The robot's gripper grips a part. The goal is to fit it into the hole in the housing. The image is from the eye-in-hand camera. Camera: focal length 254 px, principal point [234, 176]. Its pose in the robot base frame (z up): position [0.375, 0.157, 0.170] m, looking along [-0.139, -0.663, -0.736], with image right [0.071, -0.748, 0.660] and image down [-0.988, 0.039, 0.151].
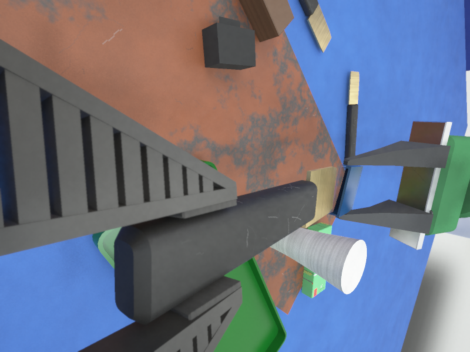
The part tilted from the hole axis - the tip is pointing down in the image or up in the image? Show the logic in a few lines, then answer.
Tip at [333, 188]
50 mm back along its center line: [298, 203]
If it were straight, that would be at [295, 197]
The difference has a component of 6.1 px down in the image
At about 2.44 px/mm, that's 6.1 / 2.44 = 2.5 mm
Its back end leans asin(2.5 / 50) = 3° that way, so its tip points up in the image
=> up
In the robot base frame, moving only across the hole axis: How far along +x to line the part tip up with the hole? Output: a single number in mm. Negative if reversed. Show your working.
Move down in the image ≈ 2.6 mm, along [-0.90, -0.05, 0.43]
Move farther from the camera ≈ -1.5 mm, along [-0.43, 0.16, -0.89]
x: 2.6 × -0.9 + -1.5 × -0.43 = -1.7 mm
=> -1.7
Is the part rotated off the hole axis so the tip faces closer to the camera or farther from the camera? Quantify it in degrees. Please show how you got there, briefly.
If it were straight, the part would be seen about 18° from end-on
It's seen about 17° from end-on
Its back end leans 18 - 17 = 1° closer to the camera, so its tip points farther from the camera
=> farther, 1 deg
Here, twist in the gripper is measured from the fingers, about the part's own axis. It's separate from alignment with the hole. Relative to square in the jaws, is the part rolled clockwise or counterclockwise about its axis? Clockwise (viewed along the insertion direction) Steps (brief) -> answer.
Across its tip, its midline runs from [331, 208] to [335, 167]
Square in the fingers, that would run from [334, 208] to [332, 167]
So it's rolled about 8° clockwise
=> clockwise
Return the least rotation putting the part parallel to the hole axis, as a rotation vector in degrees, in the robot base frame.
[-2, 0, -2]
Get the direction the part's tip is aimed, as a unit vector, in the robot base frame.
[0.02, -0.98, -0.21]
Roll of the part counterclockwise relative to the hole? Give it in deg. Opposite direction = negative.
6
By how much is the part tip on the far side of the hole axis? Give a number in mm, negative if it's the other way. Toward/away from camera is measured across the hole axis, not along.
1.5
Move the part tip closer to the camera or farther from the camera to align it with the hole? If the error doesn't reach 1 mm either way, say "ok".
closer
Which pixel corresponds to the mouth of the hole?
[339, 191]
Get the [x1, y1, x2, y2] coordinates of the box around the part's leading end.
[330, 167, 336, 208]
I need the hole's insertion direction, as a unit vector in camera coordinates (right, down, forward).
[0.62, -0.04, 0.78]
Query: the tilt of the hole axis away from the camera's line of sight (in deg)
17 deg
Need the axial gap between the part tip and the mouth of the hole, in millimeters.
3.2 mm
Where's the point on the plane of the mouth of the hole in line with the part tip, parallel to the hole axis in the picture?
[335, 187]
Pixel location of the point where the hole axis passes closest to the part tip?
[337, 191]
